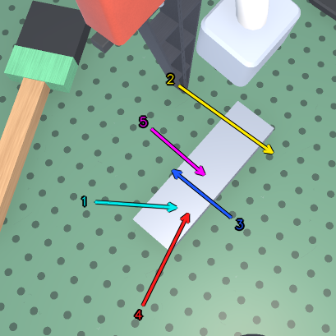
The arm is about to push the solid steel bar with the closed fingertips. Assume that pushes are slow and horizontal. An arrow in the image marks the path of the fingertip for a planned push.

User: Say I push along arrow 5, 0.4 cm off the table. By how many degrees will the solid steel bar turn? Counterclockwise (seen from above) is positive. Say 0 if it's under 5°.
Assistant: 0
